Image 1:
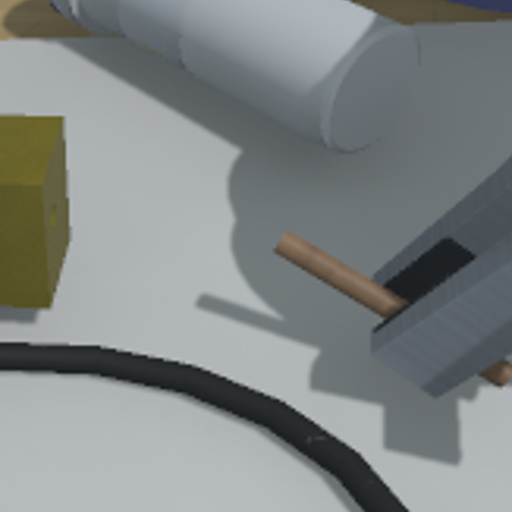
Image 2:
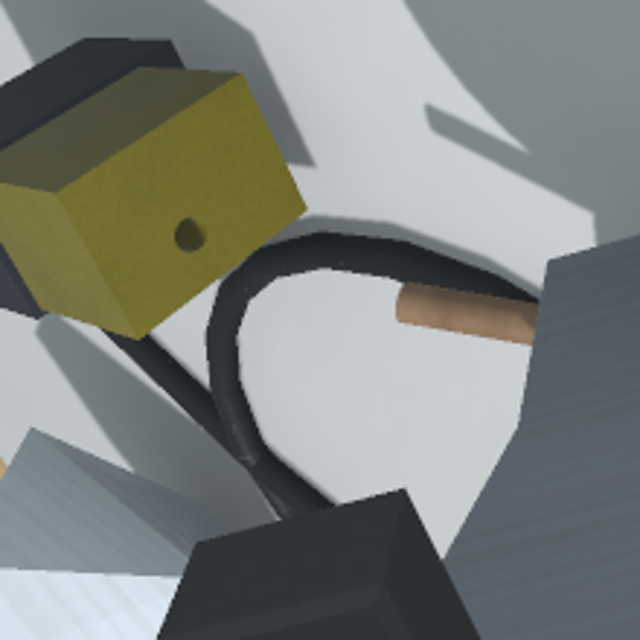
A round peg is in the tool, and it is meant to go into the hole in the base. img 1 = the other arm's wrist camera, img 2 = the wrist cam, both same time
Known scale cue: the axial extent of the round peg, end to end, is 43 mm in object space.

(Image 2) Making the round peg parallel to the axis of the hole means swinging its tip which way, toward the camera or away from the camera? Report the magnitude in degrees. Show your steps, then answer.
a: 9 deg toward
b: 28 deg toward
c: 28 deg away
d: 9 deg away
Tip at [403, 302]
10 mm back along its center line: [491, 317]
If it were straight, that would be at [466, 316]
The difference has a component of 32.6 px away from the camera
At about 6.95 px/mm, that's 32.6 / 6.95 = 4.7 mm
Its tail end leans asin(4.7 / 10) = 28° that way, so its tip points toward the camera
=> c
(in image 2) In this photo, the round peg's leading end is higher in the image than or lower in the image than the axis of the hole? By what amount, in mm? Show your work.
Tip at [403, 302], hole at [191, 234]
Gap along the axis ≈ 39.9 mm
Pushed straight in, it lands at [203, 257]
Its miss has a component of 19.7 px down in the image
Scale that way ≈ 8.11 px/mm
Offset = 19.7 / 8.11 = 2.4 mm
=> lower, 2.4 mm
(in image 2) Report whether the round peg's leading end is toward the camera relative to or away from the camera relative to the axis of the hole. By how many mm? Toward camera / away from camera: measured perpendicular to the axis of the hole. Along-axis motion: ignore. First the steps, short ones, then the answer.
Image 2: tip at [403, 302], hole at [191, 234]
Image 1: tip at [280, 241], hole at [53, 216]
Let g be the gap along the axis, d the offset away from image 2's camera, and s the offset downward in image 2
s ≈ 2.4 mm
In image 2 it looks 23.1 mm out along the axis: 0.52 g + 0.85 d - 0.01 s = 23.1
In image 1 it looks 38.8 mm out along the axis: 0.98 g - 0.03 d - 0.17 s = 38.8
Solving: g = 40.1 mm, d = 2.7 mm
=> away, 2.7 mm
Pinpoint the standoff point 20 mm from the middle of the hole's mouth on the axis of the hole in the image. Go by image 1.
[164, 222]
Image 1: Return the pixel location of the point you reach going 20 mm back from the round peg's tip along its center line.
[384, 303]
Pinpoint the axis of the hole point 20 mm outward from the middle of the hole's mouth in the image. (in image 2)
[282, 253]
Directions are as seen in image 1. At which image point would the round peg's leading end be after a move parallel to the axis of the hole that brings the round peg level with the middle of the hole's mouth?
[49, 228]
